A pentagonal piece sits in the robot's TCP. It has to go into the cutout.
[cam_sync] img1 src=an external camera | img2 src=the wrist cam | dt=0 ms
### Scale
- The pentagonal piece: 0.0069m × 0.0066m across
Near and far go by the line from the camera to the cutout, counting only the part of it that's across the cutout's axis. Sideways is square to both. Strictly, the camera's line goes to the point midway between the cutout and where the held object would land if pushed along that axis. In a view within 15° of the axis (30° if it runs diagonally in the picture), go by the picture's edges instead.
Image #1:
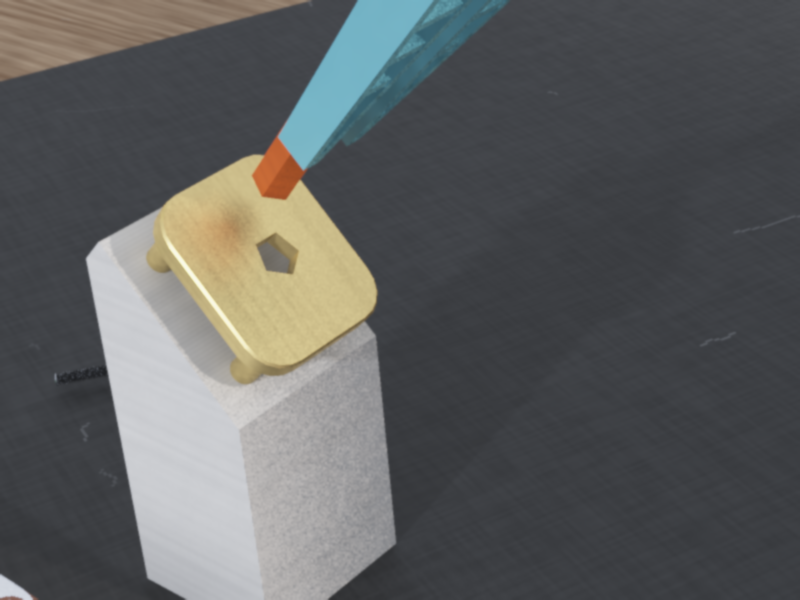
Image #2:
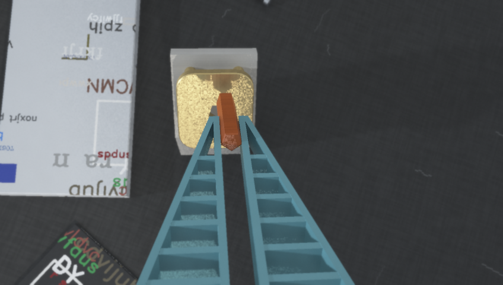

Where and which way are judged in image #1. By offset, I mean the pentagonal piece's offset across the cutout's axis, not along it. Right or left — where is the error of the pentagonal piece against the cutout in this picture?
Left

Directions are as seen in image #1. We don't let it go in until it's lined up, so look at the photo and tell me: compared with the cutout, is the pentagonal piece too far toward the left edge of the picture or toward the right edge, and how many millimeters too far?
Toward the left edge, 8.6 mm

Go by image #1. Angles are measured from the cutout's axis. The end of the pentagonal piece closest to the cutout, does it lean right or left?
It leans right.

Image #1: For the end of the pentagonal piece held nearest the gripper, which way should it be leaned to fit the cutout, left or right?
right

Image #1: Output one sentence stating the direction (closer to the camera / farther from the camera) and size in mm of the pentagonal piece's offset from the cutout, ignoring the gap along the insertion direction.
The pentagonal piece is 4.6 mm farther from the camera.

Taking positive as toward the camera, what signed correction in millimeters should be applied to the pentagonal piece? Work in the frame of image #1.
+4.6 mm

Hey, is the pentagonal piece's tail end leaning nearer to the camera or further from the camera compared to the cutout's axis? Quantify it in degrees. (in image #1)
further, 2°

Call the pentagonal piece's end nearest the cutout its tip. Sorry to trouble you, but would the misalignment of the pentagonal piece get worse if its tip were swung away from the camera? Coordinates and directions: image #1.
No
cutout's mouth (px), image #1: x=278, y=254
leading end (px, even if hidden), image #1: x=270, y=185
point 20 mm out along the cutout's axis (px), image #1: x=331, y=197
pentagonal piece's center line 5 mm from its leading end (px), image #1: x=282, y=168
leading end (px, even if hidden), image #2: x=225, y=99
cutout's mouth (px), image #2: x=218, y=112
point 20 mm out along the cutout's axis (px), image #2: x=220, y=140
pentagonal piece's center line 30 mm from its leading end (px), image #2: x=230, y=135
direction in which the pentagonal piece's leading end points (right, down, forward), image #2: [-0.10, -0.47, 0.88]
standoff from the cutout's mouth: 6.6 mm
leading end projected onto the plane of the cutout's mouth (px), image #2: x=224, y=91
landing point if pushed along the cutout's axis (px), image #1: x=254, y=204
